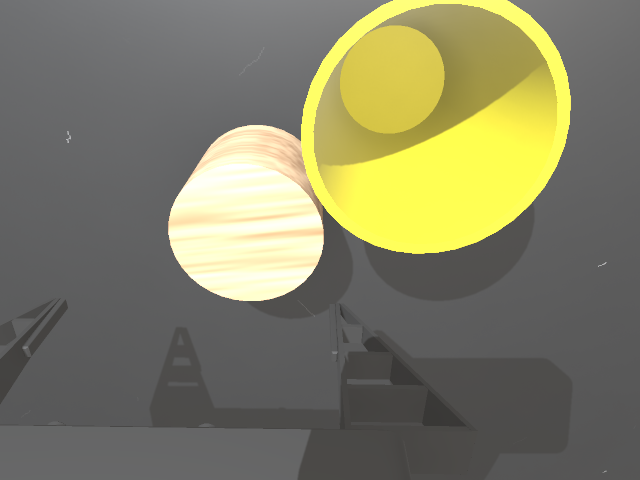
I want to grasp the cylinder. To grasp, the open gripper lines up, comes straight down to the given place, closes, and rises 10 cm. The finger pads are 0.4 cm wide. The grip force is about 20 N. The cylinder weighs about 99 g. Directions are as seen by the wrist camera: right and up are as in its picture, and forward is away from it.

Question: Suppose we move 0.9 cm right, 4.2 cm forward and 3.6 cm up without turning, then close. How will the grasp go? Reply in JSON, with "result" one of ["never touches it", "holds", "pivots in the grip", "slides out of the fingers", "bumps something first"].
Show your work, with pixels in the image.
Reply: Open fingertips: (136, 210) and (347, 215)
Their height above the table: 3.0 cm
Way in: clear.
The fingers overlap it by 2.5 cm from their tips.
Width at the pads: 6.1 cm
Once gripped, the pads press on it head-on.
Weight: about 99 g
Center of mass: (254, 209), 0.1 cm horizontally from the middle of where it's gripped
The pads can hold that.
Answer: {"result": "holds"}

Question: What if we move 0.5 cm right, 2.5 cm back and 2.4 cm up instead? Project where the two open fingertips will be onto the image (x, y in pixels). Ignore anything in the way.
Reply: (41, 235) and (347, 241)

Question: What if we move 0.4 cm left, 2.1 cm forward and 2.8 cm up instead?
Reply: (83, 226) and (317, 231)
